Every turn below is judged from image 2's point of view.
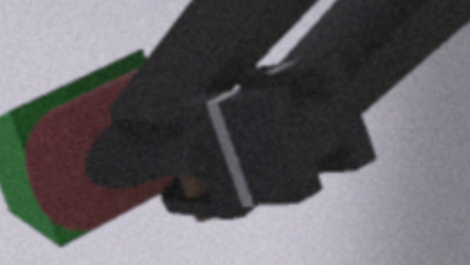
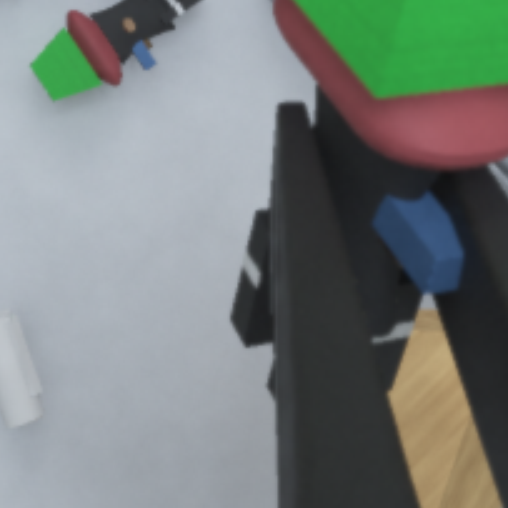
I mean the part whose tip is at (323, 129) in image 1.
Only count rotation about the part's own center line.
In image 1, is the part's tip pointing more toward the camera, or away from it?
Toward

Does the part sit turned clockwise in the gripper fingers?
No

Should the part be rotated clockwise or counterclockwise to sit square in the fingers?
Clockwise
